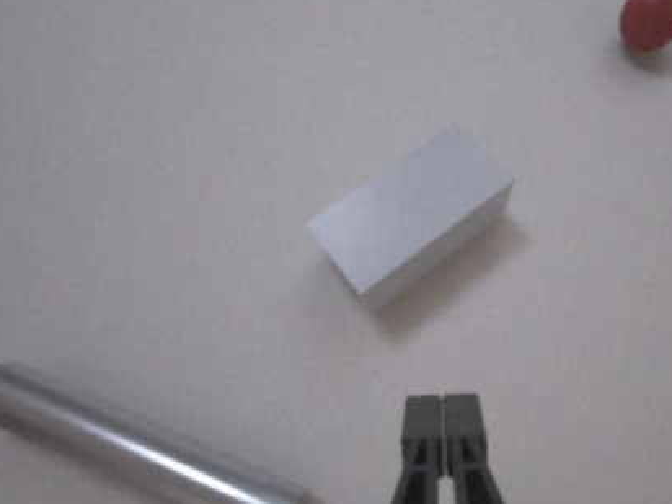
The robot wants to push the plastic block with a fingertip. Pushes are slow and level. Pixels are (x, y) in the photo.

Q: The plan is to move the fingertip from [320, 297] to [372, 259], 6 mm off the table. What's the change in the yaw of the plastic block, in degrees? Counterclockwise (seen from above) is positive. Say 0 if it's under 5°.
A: 0
